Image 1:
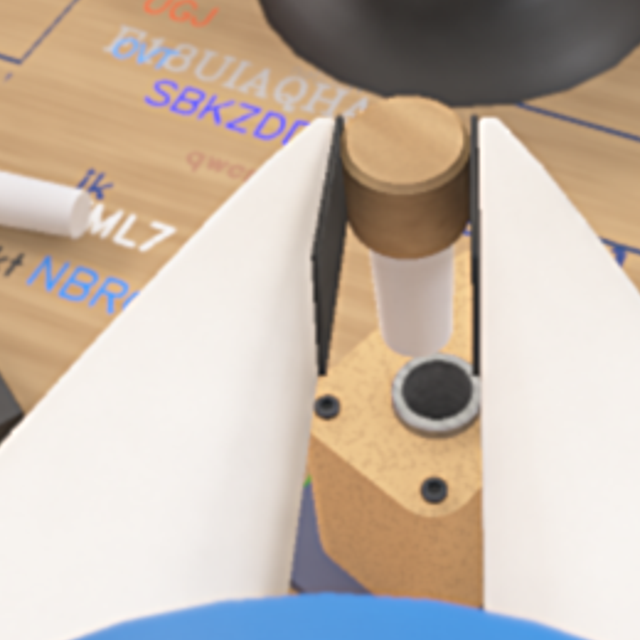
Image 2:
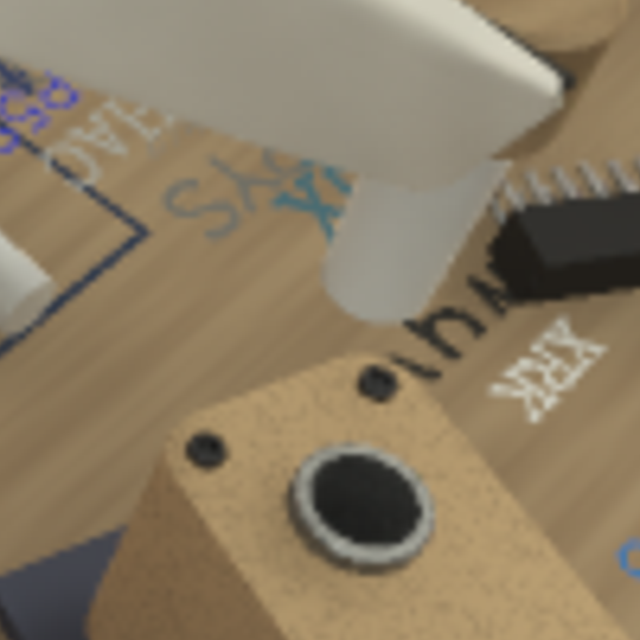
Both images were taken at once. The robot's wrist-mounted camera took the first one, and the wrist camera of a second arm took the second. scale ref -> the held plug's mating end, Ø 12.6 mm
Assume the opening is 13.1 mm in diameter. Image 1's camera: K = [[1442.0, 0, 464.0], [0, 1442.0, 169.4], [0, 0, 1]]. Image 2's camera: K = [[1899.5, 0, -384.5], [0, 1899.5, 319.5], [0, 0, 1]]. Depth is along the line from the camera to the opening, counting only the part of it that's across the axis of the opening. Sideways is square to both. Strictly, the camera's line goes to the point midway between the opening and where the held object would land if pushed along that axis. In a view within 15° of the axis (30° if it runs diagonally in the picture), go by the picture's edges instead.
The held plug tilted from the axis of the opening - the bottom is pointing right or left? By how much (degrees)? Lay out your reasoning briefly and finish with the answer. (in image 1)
Bottom at [416, 327]
30 mm back along its center line: [409, 207]
If it were straight, that would be at [411, 202]
The difference has a component of 2.4 px left
At about 7.02 px/mm, that's 2.4 / 7.02 = 0.3 mm
Its upper end leans asin(0.3 / 30) = 1° that way, so its bottom points right
Answer: 1° right
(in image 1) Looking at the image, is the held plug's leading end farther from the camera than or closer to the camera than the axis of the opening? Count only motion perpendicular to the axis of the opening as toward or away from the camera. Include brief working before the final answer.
Image 1: bottom at [416, 327], opening at [437, 389]
Image 2: bottom at [374, 281], opening at [365, 500]
Let g be the gap along the axis, d the offset away from image 1's camera, and s the offset to the right in image 1
s ≈ -3.1 mm
In image 1 it looks 9.8 mm out along the axis: 0.55 g + 0.83 d + 0.01 s = 9.8
In image 2 it looks -11.2 mm across the axis (right is positive): 0.97 d + 0.26 s = -11.2
Solving: g = 34.0 mm, d = -10.7 mm
Answer: Closer
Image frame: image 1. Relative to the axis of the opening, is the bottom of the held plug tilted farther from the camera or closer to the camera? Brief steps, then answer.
Bottom at [416, 327]
30 mm back along its center line: [409, 207]
If it were straight, that would be at [411, 202]
The difference has a component of 4.3 px closer to the camera
At about 5.3 px/mm, that's 4.3 / 5.3 = 0.8 mm
Its upper end leans asin(0.8 / 30) = 2° that way, so its bottom points farther from the camera
Answer: Farther
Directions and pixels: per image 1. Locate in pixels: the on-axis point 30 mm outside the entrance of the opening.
[434, 287]
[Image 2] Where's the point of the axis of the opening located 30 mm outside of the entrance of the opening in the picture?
[457, 357]
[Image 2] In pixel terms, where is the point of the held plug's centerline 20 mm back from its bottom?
[437, 157]
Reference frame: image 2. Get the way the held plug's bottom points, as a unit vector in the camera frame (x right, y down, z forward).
[0.01, 0.61, 0.80]
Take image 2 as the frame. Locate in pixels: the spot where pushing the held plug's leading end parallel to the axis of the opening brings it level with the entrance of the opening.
[281, 449]
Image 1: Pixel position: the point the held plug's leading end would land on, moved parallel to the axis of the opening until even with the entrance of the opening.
[421, 441]
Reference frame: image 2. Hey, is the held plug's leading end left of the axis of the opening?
Yes
